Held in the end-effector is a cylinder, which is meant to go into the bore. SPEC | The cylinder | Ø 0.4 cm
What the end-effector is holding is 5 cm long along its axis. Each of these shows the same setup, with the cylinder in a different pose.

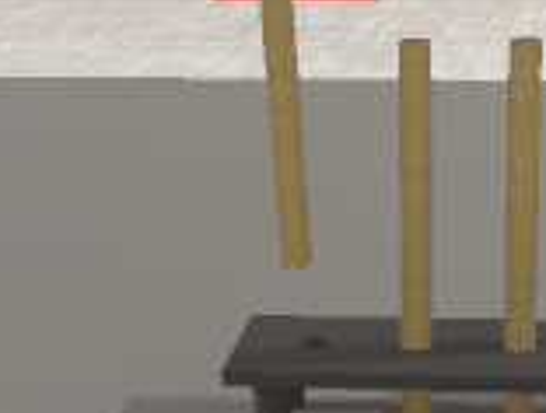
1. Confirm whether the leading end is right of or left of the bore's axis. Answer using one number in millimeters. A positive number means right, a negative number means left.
-2.1
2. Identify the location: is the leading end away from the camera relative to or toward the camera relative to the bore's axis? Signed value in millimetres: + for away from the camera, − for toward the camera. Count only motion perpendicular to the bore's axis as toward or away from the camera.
-1.8
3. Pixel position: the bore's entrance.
[315, 342]
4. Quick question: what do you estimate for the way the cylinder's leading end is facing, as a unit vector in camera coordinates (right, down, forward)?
[0.08, 0.90, 0.43]

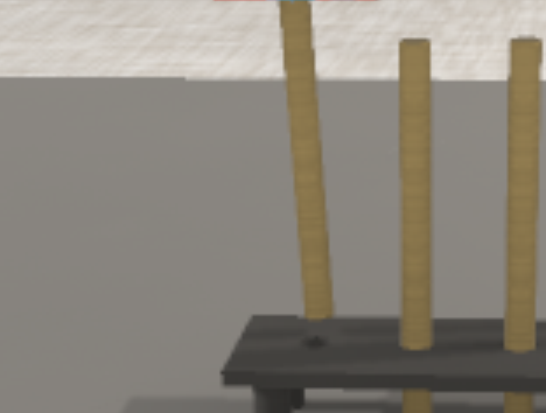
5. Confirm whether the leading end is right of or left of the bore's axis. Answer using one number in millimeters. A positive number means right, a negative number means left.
0.7
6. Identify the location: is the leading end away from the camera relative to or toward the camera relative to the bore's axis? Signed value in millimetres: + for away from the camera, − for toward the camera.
4.3
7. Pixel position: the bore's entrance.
[315, 342]
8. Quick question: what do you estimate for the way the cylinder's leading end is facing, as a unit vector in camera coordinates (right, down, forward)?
[0.08, 0.94, 0.33]

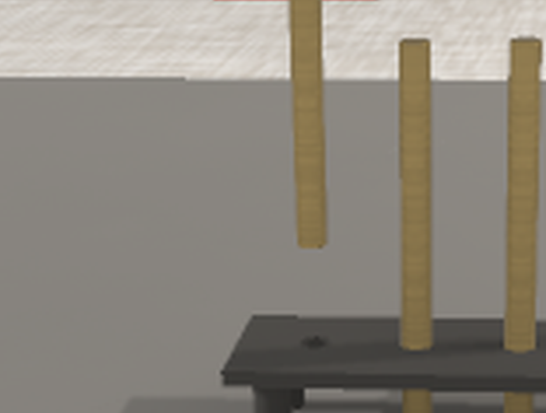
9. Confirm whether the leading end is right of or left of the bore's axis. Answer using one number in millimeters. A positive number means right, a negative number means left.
0.0
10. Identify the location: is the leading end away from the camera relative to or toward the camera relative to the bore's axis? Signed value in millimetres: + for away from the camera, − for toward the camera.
0.0
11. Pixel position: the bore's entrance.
[315, 342]
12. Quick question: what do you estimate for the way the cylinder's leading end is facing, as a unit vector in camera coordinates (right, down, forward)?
[0.03, 0.89, 0.45]

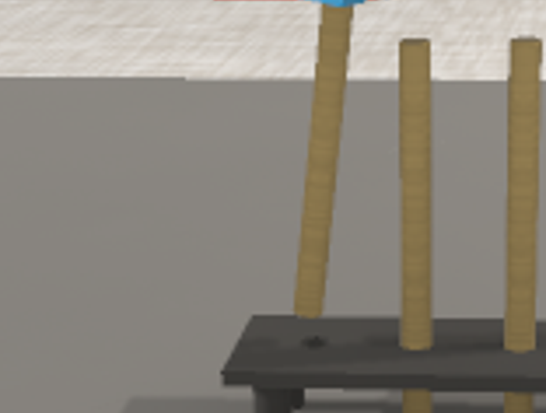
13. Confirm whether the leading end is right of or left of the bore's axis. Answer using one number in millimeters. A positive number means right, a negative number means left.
-0.9
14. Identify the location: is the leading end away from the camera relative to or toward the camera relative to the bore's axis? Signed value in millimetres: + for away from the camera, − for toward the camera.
1.0
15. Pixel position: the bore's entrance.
[315, 342]
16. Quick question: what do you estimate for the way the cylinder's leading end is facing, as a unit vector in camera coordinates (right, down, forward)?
[-0.09, 0.88, 0.47]

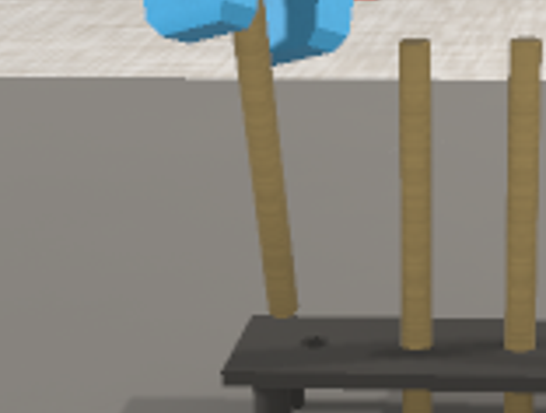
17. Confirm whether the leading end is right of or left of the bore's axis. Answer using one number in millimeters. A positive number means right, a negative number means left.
-4.0
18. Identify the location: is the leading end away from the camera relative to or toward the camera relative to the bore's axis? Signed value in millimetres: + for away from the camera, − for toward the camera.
-3.8
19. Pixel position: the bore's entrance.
[315, 342]
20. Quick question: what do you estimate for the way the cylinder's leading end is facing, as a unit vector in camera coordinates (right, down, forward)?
[0.08, 0.60, 0.80]

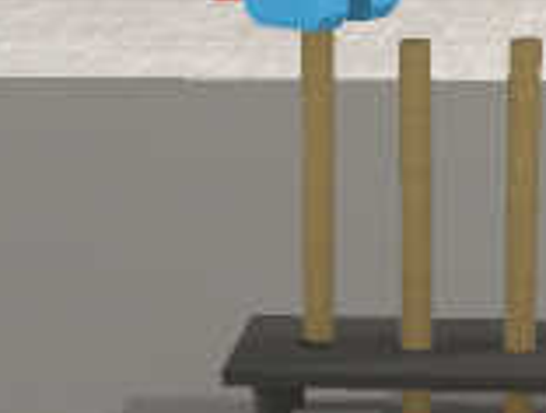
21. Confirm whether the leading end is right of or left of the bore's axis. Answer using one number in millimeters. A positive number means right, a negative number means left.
0.5
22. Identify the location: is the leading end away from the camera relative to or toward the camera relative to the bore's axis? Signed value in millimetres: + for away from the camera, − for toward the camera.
1.1
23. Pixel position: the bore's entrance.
[315, 342]
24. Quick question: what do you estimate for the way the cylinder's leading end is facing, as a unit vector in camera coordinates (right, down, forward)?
[0.01, 0.88, 0.47]
